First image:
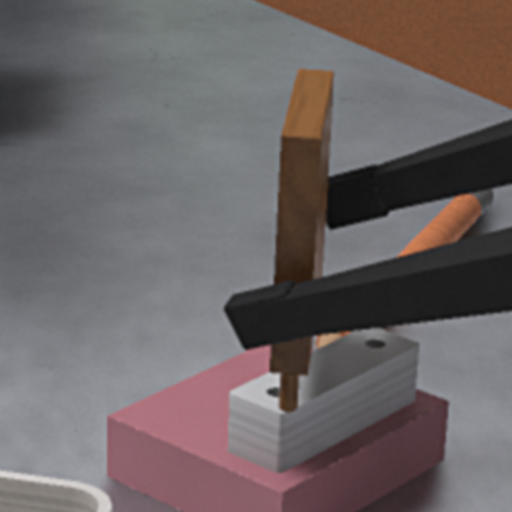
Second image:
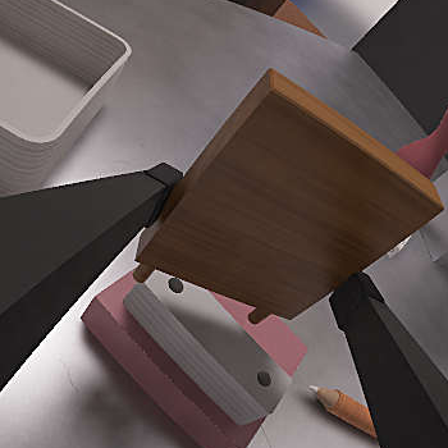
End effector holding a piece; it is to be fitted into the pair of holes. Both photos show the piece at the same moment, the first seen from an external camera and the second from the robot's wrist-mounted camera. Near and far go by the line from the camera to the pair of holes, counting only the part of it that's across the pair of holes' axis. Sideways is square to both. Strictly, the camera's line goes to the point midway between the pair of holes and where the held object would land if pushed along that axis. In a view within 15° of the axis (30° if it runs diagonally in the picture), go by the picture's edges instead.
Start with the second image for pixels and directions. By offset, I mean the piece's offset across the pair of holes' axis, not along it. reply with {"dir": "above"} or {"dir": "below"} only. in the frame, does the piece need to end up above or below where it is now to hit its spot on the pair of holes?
{"dir": "below"}
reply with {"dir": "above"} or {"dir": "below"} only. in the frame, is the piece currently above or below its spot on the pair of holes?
{"dir": "above"}
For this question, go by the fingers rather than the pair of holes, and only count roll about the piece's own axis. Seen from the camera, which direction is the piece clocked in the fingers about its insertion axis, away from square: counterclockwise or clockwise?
counterclockwise
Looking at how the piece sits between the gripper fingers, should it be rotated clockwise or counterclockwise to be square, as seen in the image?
Clockwise
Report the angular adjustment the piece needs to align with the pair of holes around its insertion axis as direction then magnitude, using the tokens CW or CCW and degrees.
CW 34
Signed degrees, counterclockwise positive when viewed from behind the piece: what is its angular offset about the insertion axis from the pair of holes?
+34
